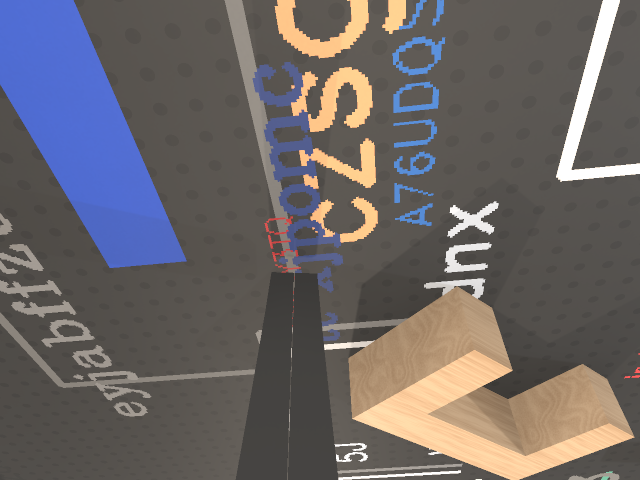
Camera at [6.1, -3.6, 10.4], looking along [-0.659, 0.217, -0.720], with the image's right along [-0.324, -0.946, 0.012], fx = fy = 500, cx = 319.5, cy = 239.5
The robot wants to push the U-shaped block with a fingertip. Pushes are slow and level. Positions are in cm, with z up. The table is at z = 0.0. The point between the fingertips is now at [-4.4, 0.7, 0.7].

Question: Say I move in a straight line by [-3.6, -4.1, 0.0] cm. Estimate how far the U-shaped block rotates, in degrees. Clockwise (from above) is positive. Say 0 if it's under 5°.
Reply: 10

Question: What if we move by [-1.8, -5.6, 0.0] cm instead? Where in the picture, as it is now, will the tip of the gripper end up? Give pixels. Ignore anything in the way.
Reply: [493, 283]

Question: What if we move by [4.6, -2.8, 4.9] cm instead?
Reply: [346, 307]

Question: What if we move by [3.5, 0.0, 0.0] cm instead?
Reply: [244, 202]

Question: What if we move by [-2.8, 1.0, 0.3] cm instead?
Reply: [296, 354]

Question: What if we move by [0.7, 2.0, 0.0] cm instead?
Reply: [224, 289]
